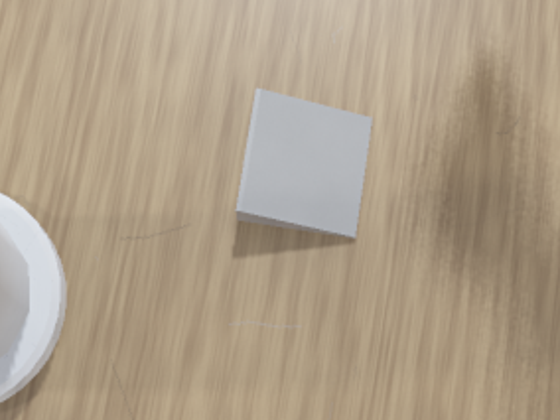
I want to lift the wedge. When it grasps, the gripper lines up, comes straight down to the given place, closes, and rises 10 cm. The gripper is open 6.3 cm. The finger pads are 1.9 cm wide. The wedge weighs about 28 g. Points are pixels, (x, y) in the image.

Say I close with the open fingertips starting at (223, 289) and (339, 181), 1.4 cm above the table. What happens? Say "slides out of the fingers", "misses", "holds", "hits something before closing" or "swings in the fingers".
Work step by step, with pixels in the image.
Way in: clear.
The fingers overlap it by 0.4 cm from their tips.
They meet a corner or a slope.
That's too steep for friction to hold.
Answer: slides out of the fingers
